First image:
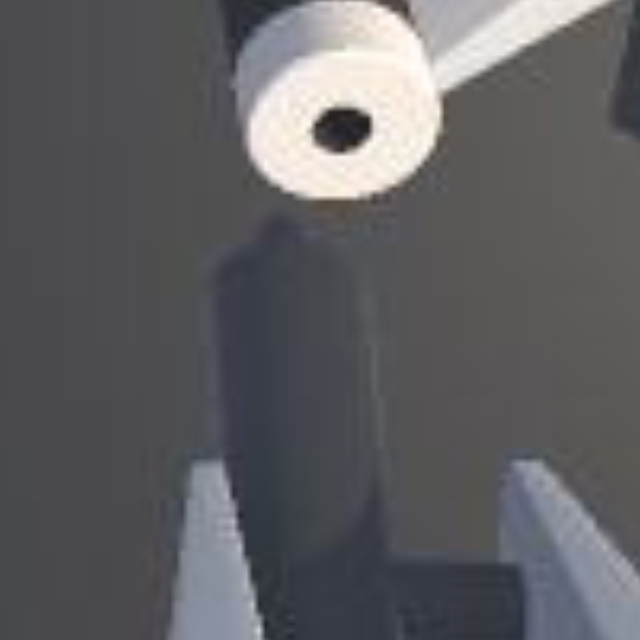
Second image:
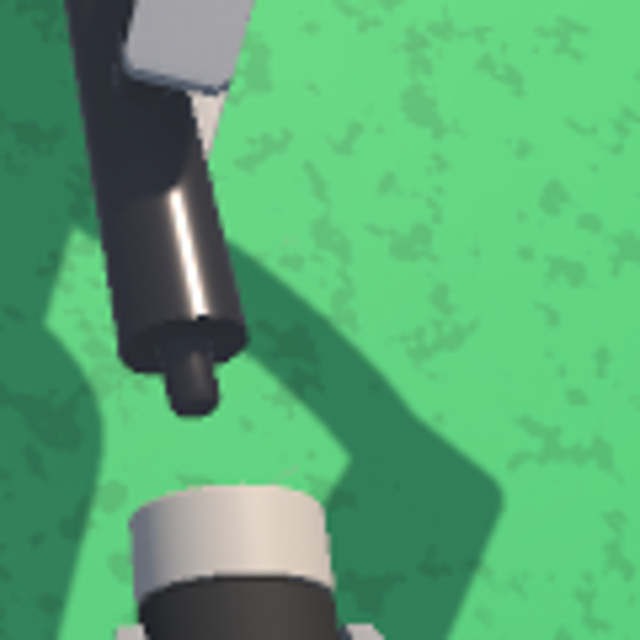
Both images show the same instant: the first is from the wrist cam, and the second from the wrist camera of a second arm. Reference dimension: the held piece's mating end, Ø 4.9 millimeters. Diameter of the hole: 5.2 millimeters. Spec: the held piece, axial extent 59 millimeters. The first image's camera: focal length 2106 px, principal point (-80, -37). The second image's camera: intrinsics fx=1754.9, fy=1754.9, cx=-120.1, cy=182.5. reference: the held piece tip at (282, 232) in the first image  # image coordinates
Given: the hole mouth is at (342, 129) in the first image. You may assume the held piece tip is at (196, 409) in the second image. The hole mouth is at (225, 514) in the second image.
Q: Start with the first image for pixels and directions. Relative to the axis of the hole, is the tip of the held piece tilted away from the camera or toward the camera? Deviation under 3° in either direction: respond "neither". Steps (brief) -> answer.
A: Tip at (282, 232)
30 mm back along its center line: (308, 552)
If it were straight, that would be at (338, 531)
The difference has a component of 18.4 px away from the camera
At about 9.61 px/mm, that's 18.4 / 9.61 = 1.9 mm
Its back end leans asin(1.9 / 30) = 4° that way, so its tip points toward the camera
=> Toward
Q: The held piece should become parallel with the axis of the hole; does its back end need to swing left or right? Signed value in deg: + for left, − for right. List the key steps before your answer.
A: Tip at (282, 232)
30 mm back along its center line: (308, 552)
If it were straight, that would be at (338, 531)
The difference has a component of 34.5 px left
At about 14.73 px/mm, that's 34.5 / 14.73 = 2.3 mm
Its back end leans asin(2.3 / 30) = 4° that way, so its tip points right
=> -4
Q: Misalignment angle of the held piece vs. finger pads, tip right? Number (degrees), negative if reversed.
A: +3
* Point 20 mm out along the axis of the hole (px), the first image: (381, 296)
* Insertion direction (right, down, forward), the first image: [0.01, -0.58, 0.82]
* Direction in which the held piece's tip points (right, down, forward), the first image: [0.07, -0.64, 0.77]
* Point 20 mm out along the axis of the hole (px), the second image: (203, 302)
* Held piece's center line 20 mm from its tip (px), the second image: (159, 225)
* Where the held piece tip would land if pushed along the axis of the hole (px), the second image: (208, 537)
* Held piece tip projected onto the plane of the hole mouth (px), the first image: (263, 134)
